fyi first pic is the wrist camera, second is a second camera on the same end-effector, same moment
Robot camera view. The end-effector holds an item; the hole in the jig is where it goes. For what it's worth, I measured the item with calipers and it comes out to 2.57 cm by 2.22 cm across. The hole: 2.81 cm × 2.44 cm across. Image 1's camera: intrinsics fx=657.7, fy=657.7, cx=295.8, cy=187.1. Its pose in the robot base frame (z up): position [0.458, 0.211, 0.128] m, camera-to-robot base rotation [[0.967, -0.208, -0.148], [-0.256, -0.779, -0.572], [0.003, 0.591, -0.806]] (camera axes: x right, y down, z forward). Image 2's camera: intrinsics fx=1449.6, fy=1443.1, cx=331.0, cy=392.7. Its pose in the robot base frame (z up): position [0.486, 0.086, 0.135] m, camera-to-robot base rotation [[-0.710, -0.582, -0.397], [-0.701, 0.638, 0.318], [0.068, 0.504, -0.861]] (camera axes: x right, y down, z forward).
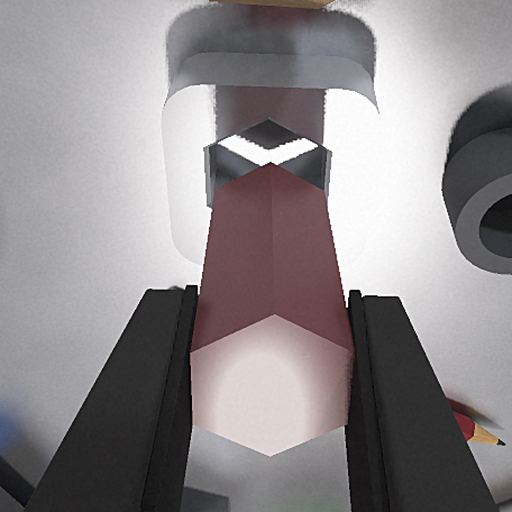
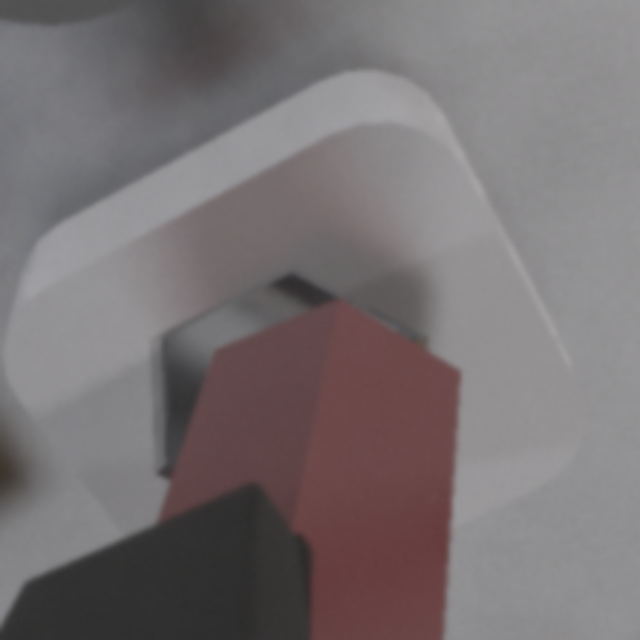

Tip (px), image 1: (269, 218)
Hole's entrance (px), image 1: (267, 179)
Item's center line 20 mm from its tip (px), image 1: (270, 271)
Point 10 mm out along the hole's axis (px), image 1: (266, 208)
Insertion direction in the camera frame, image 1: [0.00, -0.59, 0.81]
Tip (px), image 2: (334, 418)
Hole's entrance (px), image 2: (289, 407)
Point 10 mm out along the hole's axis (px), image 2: (293, 463)
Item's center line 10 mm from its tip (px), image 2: (322, 483)
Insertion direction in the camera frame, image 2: [-0.07, -0.50, 0.86]
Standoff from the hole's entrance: 7.0 mm
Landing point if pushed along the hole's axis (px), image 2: (329, 380)
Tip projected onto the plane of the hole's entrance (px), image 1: (270, 197)
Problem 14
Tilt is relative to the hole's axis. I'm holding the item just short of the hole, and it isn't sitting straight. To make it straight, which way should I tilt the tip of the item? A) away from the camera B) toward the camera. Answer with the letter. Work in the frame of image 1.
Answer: B
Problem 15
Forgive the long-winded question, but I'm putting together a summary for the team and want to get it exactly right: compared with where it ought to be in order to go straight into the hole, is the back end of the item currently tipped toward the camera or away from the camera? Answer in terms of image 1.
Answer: Toward
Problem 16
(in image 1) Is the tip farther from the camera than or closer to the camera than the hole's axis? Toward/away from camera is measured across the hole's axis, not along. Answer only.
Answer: Farther
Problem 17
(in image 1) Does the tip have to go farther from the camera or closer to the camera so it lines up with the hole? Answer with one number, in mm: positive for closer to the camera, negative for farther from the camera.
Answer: +4.8
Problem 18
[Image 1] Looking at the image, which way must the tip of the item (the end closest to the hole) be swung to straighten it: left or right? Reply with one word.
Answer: right
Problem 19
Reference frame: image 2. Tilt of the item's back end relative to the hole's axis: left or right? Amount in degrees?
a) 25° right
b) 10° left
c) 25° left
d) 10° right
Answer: b
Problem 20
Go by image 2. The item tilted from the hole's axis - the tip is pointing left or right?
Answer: Right
